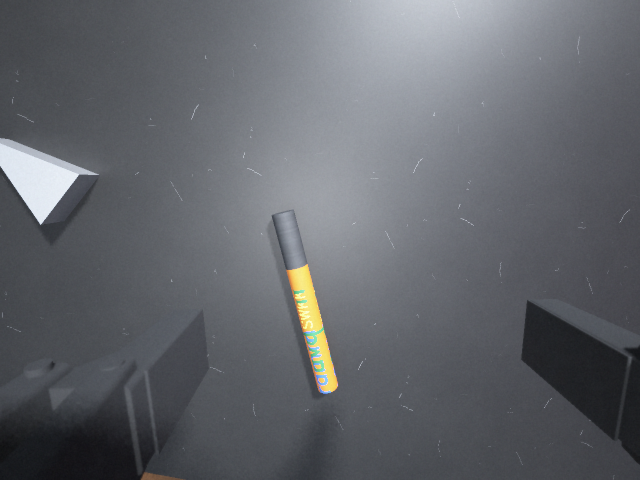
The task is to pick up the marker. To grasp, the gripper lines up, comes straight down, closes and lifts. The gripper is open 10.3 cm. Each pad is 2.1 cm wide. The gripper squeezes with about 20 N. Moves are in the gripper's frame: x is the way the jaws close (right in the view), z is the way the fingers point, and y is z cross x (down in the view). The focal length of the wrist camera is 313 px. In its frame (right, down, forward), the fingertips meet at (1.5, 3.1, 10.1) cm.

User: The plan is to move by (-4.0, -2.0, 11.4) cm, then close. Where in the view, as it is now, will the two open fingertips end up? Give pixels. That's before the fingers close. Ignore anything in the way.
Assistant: (203, 229) and (357, 224)

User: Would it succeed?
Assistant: No

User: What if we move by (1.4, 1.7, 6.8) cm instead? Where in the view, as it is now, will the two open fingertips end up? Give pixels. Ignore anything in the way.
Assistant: (278, 305) and (466, 299)

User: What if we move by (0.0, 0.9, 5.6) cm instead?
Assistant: (246, 301) and (450, 295)
